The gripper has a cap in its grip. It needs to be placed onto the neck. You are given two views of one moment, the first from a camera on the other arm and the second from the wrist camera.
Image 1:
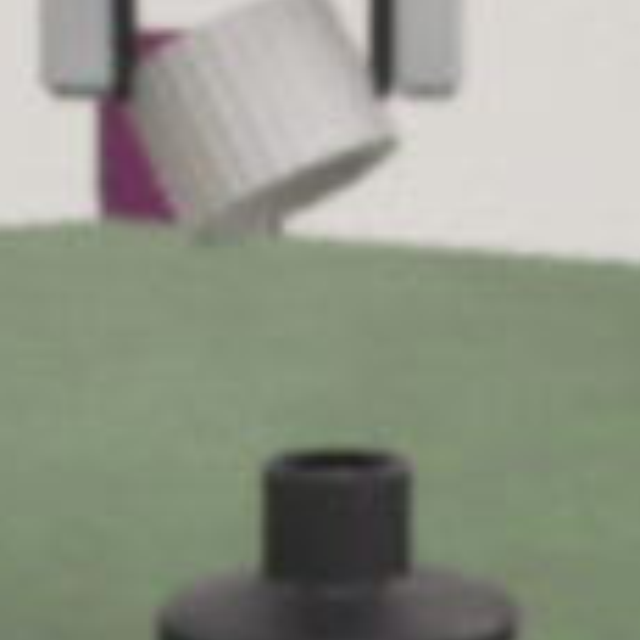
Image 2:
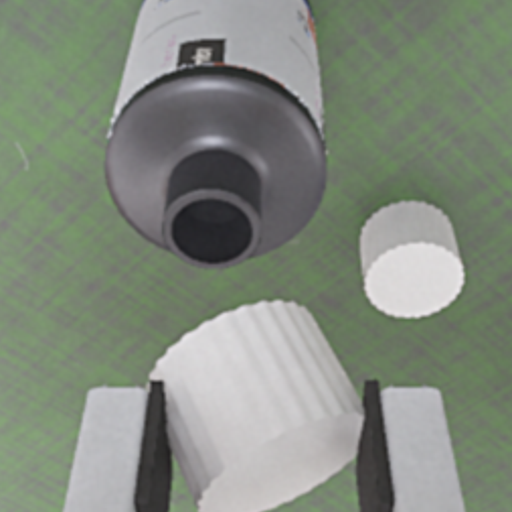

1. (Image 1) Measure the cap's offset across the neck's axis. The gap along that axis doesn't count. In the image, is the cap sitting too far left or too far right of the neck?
Left
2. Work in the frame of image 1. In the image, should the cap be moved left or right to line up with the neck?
Right
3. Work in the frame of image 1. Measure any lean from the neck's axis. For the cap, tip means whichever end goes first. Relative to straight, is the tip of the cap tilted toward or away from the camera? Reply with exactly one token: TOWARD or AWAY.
TOWARD
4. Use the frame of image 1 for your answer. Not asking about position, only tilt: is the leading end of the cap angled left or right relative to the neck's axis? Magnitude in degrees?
26° right
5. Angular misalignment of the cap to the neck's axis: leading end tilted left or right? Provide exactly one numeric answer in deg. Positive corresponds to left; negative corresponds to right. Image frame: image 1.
-26
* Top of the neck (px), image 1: [336, 460]
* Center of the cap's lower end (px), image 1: [297, 193]
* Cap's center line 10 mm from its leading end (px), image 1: [243, 83]
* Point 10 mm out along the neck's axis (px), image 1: [336, 338]
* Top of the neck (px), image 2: [211, 232]
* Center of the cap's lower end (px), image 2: [231, 358]
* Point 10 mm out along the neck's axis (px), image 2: [207, 285]
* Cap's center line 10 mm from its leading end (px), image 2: [272, 439]
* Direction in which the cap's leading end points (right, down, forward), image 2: [-0.43, -0.76, 0.49]
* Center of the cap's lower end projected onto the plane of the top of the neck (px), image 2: [237, 231]
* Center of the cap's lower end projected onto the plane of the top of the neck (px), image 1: [298, 461]
